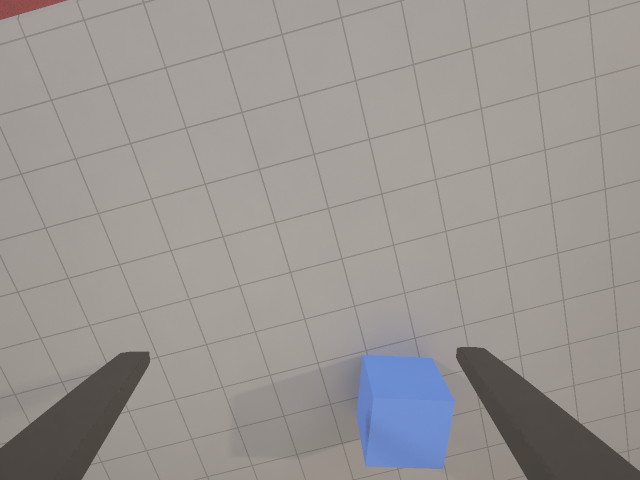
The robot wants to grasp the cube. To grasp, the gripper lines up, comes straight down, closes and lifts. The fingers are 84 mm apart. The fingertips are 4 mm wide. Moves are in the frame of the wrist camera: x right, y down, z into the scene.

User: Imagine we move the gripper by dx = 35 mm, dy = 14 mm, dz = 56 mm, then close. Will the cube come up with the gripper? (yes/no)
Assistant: no

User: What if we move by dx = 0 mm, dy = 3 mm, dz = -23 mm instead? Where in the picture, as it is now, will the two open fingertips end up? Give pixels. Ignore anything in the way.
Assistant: (108, 401) and (488, 394)

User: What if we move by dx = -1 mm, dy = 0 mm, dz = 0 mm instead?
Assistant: (145, 356) and (452, 352)

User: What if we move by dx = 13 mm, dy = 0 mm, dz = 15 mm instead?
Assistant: (211, 343) and (483, 340)

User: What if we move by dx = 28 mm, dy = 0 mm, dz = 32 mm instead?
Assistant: (267, 331) and (507, 329)
